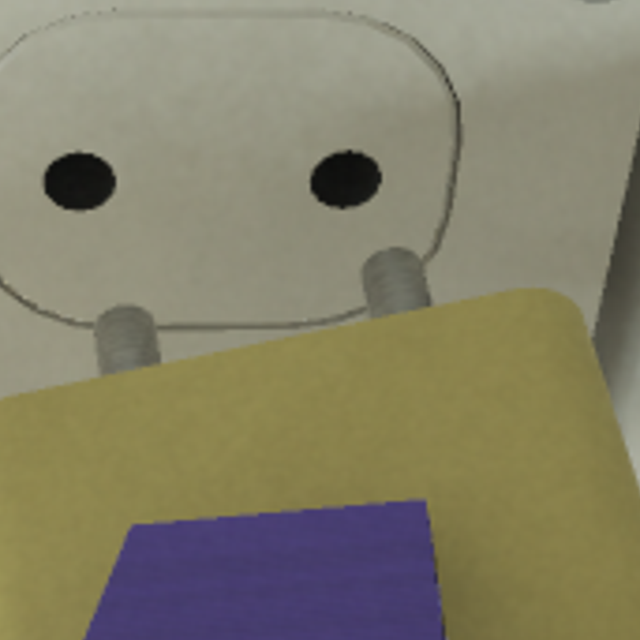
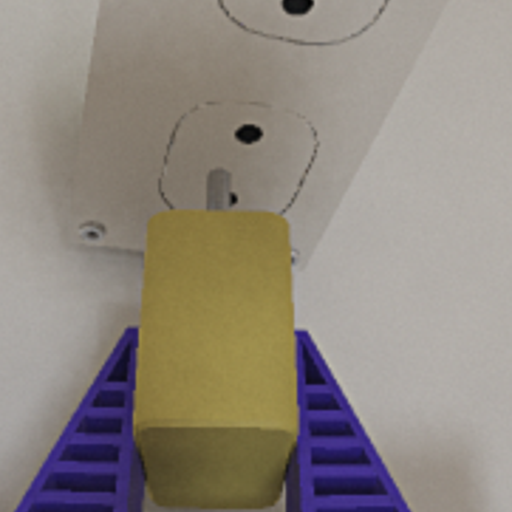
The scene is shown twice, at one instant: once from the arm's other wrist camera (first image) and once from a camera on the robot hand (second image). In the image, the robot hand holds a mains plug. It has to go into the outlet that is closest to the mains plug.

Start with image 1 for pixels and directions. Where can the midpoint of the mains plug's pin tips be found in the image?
(257,295)
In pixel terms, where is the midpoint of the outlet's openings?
(213,181)
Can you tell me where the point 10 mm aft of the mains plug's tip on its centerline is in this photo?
(276,395)
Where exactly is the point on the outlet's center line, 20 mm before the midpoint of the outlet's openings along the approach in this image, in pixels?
(236,373)
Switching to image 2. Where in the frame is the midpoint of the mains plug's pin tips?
(218,207)
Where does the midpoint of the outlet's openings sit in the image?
(236,168)
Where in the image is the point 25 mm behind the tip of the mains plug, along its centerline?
(217,319)
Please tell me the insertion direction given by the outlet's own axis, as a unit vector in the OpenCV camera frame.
[-0.01, -0.86, 0.51]
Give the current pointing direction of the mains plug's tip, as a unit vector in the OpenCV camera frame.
[0.01, -0.88, 0.48]
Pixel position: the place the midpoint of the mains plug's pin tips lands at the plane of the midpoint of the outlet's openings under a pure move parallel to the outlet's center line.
(218,174)
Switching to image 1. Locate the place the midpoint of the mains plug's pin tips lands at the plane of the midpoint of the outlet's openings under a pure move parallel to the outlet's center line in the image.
(246,215)
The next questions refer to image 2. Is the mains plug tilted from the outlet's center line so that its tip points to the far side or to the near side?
near side
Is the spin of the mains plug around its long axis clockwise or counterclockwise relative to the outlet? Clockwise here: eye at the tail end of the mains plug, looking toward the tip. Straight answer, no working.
counterclockwise
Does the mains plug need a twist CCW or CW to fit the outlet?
It needs a 13° twist CW.
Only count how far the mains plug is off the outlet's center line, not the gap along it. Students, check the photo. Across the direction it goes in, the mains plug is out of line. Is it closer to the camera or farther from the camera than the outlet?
Farther
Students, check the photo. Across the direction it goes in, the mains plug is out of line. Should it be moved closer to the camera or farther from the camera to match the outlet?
Closer
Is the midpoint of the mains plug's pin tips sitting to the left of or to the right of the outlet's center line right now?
left
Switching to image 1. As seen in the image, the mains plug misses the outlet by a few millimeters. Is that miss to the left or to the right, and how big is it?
To the right, 2.0 mm
